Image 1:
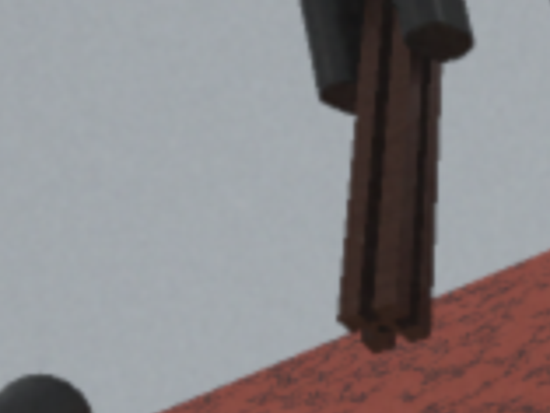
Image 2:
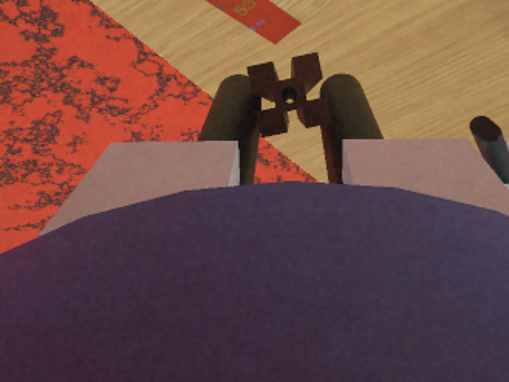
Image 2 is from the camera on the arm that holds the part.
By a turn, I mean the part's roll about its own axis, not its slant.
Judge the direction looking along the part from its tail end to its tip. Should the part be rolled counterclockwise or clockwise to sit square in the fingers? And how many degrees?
Clockwise, 11.4 degrees
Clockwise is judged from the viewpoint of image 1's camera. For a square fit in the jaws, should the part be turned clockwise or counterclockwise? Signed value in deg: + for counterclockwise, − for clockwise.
+11.4
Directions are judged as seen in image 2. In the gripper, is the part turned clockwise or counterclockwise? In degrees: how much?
Counterclockwise, 11.4 degrees
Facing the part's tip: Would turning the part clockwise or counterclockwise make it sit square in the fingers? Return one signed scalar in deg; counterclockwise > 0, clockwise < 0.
+11.4
